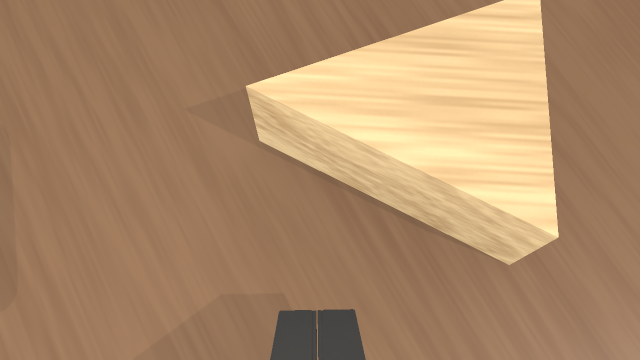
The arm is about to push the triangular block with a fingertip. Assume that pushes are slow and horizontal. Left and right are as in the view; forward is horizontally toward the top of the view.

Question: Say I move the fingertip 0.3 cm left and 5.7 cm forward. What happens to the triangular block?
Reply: It slides, and turns clockwise by about 30° (seen from above).

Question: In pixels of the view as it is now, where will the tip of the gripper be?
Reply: (302, 74)

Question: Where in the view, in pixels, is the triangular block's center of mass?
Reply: (433, 126)

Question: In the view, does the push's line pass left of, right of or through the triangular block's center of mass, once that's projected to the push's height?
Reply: Left of it
